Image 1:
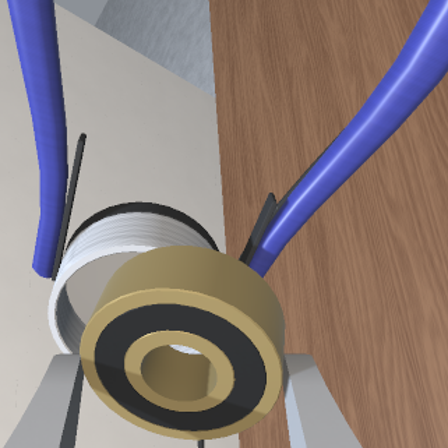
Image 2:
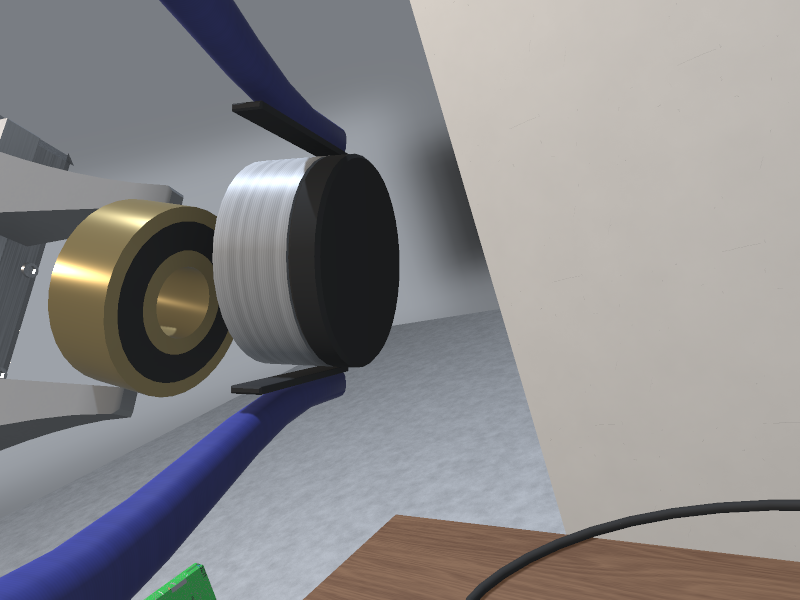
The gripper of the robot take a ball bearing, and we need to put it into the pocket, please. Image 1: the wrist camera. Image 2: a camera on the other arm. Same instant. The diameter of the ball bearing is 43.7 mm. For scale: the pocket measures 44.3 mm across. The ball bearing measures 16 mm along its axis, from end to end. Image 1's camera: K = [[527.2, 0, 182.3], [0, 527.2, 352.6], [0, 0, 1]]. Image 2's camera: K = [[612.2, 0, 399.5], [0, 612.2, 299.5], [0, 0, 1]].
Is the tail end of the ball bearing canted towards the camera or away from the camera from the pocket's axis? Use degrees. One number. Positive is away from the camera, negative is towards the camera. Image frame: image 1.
1

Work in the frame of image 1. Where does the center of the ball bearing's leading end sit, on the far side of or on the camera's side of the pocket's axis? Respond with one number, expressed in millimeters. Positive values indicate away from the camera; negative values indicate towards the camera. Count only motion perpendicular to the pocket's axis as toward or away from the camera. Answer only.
-11.5

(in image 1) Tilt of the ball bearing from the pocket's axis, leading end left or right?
Right

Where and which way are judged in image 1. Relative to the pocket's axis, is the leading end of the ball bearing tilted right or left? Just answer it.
Right
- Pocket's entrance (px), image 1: [138, 324]
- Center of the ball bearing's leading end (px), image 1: [190, 327]
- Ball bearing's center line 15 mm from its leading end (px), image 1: [179, 371]
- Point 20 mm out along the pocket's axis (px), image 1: [133, 376]
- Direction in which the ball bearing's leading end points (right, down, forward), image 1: [0.17, -0.66, 0.73]
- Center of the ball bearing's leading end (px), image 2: [184, 302]
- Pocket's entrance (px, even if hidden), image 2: [274, 263]
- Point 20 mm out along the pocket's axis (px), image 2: [204, 264]
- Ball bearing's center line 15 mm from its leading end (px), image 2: [135, 292]
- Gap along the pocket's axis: 14.6 mm
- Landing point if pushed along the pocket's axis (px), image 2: [239, 303]
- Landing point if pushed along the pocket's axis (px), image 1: [190, 291]
